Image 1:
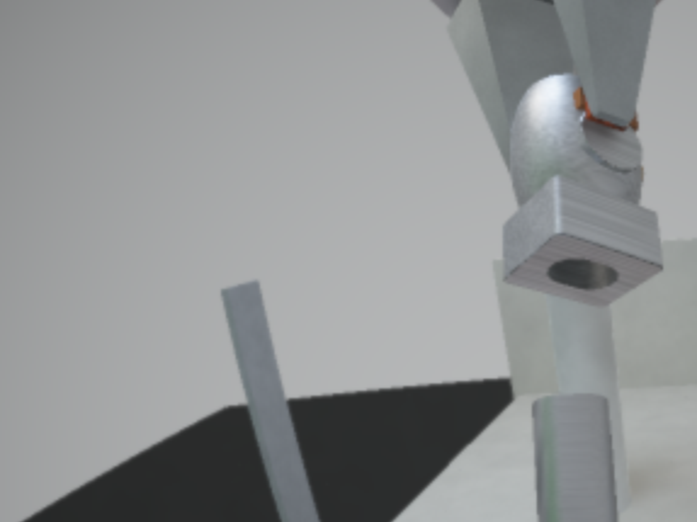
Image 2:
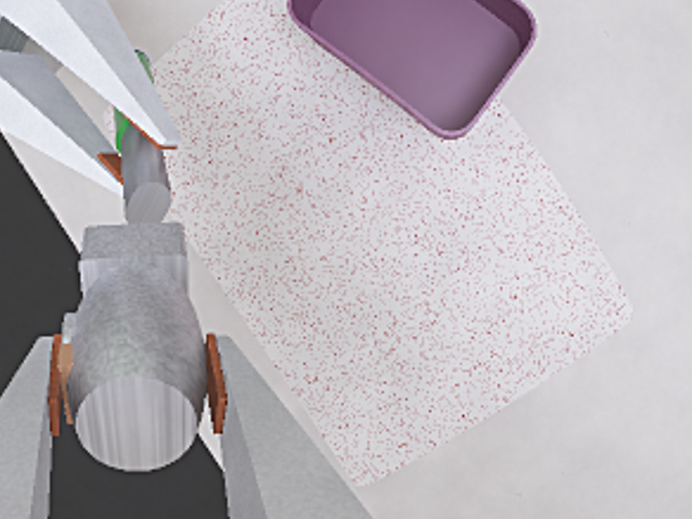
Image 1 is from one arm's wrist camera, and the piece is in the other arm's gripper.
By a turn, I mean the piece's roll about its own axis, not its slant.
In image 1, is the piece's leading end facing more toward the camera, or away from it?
Toward

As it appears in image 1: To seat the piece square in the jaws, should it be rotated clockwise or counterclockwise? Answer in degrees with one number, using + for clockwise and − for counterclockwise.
-4.4
